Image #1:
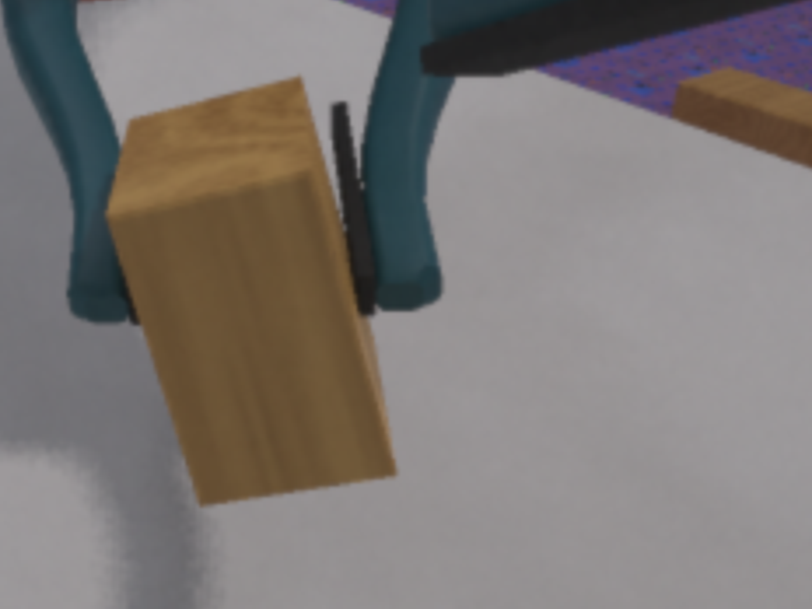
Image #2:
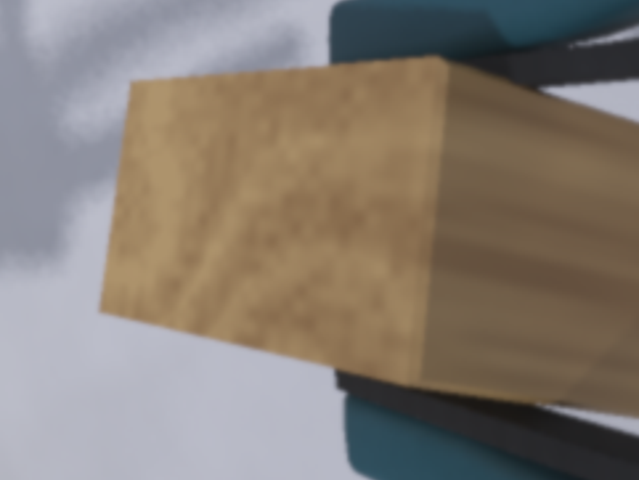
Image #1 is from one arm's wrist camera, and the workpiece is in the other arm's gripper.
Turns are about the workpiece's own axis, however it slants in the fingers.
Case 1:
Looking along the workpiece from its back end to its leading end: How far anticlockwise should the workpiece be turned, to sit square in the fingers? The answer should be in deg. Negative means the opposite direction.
11
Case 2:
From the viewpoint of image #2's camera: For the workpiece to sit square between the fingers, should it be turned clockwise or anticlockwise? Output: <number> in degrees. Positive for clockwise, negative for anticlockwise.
-11
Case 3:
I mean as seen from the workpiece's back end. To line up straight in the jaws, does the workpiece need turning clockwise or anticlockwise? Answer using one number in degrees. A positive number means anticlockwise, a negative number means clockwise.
11
